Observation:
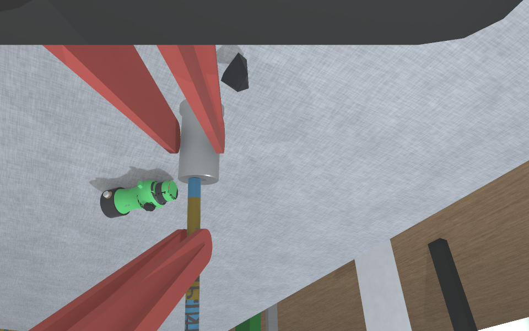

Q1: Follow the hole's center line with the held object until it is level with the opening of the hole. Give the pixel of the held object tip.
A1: (194, 178)
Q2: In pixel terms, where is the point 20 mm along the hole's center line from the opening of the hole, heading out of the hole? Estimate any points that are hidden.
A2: (196, 224)
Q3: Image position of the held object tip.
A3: (194, 178)
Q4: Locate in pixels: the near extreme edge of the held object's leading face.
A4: (194, 176)
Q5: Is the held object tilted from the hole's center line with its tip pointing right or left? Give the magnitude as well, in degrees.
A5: left, 2°
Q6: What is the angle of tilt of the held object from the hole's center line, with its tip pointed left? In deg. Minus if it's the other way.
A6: 2
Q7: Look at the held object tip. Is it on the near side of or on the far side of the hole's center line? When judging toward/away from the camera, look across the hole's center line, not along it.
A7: near side
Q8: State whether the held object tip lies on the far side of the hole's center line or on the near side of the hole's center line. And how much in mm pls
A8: near side, 3 mm
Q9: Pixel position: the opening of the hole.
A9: (198, 180)
